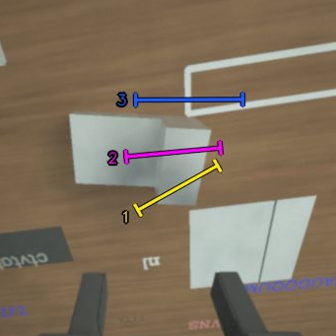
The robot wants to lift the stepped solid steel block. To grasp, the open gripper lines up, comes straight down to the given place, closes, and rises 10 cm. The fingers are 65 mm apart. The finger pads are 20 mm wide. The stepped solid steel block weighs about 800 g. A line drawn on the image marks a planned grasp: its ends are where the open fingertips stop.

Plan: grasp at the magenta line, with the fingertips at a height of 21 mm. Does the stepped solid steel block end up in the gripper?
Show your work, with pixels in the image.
Open fingertips: (126, 156) and (220, 147)
Way in: clear.
The fingers overlap it by 25 mm from their tips.
Width at the pads: 27 mm
Once gripped, the pads press on it head-on.
Weight: about 800 g
Center of mass: (147, 154), 21 mm horizontally from the middle of where it's gripped
The pads can hold that.
Answer: Yes.
